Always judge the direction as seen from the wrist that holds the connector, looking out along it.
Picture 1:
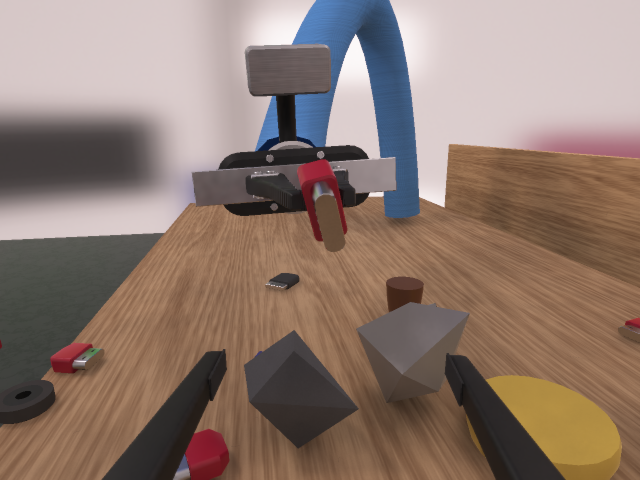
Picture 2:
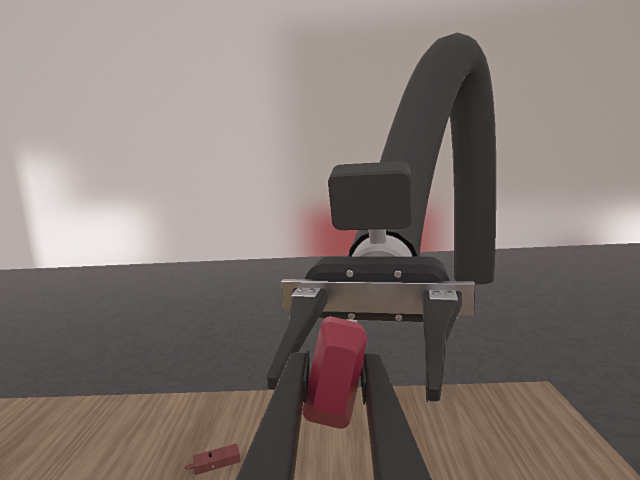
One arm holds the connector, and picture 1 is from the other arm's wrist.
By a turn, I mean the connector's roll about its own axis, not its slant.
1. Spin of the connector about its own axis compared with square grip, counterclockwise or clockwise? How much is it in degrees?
12° clockwise
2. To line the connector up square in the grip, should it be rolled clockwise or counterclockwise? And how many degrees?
12° counterclockwise
